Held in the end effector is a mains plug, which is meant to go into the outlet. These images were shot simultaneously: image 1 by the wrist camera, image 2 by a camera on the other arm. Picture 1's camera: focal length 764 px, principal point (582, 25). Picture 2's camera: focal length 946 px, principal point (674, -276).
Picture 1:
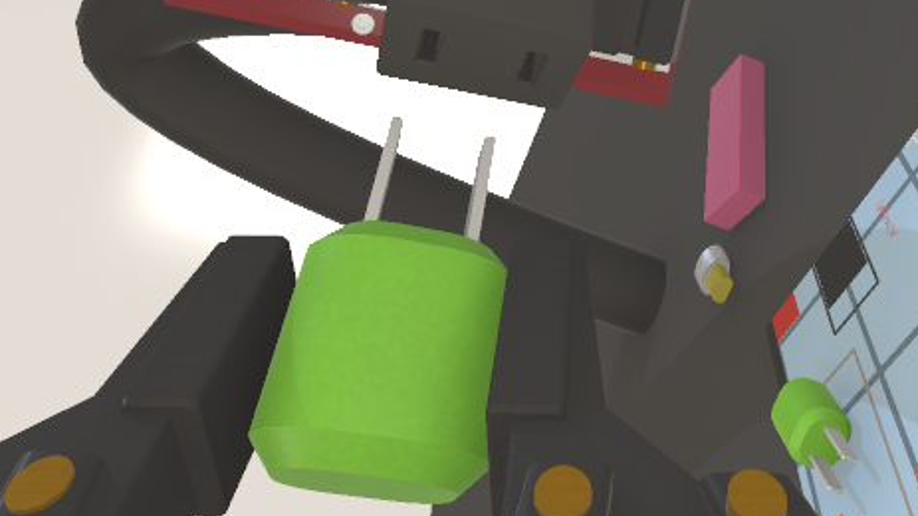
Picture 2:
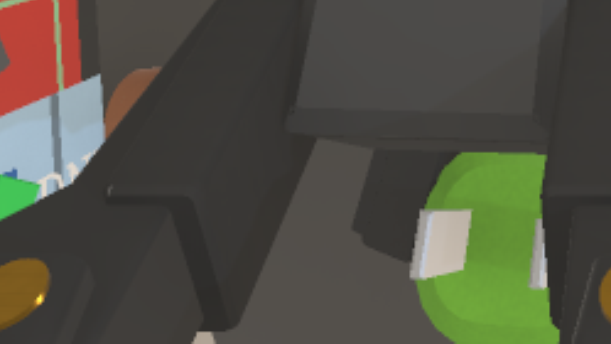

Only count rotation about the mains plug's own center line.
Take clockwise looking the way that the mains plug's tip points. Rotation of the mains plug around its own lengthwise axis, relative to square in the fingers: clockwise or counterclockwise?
clockwise
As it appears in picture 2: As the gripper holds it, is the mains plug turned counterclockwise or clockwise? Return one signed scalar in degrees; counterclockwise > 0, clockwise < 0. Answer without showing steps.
+15.4
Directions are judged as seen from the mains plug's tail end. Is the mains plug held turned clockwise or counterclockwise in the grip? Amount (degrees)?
clockwise, 15.4 degrees
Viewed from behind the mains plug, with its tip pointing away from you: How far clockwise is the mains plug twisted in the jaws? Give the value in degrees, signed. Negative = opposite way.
+15.4
